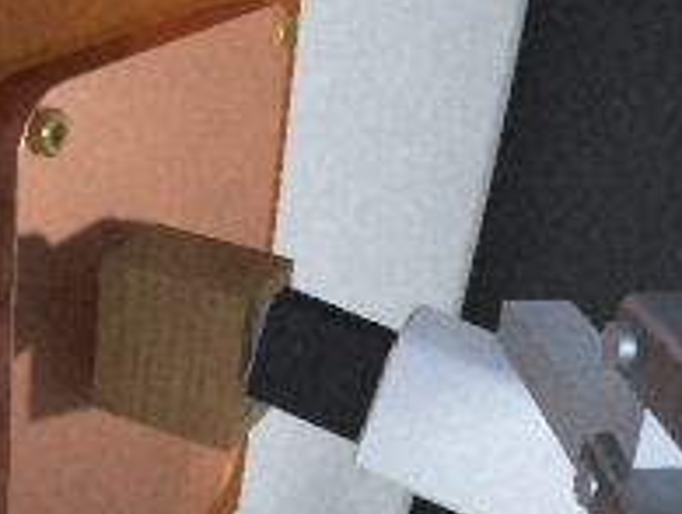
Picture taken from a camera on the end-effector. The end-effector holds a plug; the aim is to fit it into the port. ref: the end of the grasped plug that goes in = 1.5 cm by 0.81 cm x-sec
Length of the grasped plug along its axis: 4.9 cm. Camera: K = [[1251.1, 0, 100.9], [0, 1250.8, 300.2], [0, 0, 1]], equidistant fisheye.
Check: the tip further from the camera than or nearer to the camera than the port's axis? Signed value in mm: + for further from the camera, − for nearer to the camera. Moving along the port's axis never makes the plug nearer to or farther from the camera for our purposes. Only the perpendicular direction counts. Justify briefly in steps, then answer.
Tip at (268, 335), port at (262, 355)
Gap along the axis ≈ 2.6 mm
Pushed straight in, it lands at (250, 329)
Its miss has a component of 18.6 px nearer to the camera
Scale that way ≈ 2.28 px/mm
Offset = 18.6 / 2.28 = 8.2 mm
Answer: -8.2
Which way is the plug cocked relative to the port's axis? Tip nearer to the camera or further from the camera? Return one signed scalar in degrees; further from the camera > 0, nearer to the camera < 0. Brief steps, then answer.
If it were straight, the plug would be seen about 72° from end-on
It's seen about 79° from end-on
Its rear end leans 79 - 72 = 7° further from the camera, so its tip points nearer to the camera
Answer: -7
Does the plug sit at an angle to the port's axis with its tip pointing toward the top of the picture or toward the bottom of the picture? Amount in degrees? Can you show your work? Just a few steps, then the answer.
Tip at (268, 335)
30 mm back along its center line: (477, 423)
If it were straight, that would be at (484, 398)
The difference has a component of 25.9 px toward the bottom of the picture
At about 7.89 px/mm, that's 25.9 / 7.89 = 3.3 mm
Its rear end leans asin(3.3 / 30) = 6° that way, so its tip points toward the top of the picture
Answer: 6 degrees up
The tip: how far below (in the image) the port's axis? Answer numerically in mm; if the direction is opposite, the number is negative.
-2.9
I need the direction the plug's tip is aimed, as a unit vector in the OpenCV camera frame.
[-0.87, -0.37, 0.33]
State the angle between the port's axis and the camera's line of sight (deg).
72
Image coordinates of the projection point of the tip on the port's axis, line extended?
(279, 360)
